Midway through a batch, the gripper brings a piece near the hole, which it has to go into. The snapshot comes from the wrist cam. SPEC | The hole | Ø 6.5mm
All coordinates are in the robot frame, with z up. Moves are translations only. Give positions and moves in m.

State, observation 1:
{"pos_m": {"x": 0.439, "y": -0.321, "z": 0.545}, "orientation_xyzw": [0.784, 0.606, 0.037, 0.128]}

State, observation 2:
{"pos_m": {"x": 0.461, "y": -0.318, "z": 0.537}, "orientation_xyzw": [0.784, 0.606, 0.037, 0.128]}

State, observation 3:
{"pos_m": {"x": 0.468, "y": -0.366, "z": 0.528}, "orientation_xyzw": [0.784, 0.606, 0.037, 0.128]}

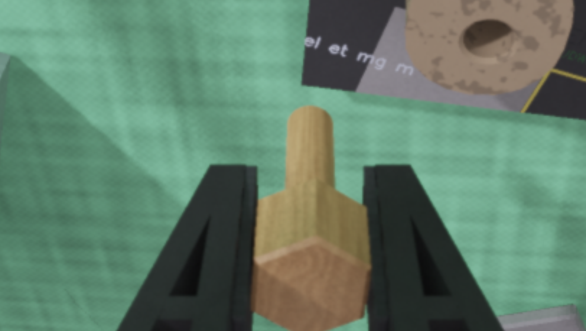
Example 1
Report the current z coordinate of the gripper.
0.528
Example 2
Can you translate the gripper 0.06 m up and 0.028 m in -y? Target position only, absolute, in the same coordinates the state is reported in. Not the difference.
{"x": 0.468, "y": -0.394, "z": 0.588}
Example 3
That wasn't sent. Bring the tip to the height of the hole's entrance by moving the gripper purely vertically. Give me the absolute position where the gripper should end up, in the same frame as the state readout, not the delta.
{"x": 0.468, "y": -0.366, "z": 0.518}
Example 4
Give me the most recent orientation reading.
[0.784, 0.606, 0.037, 0.128]
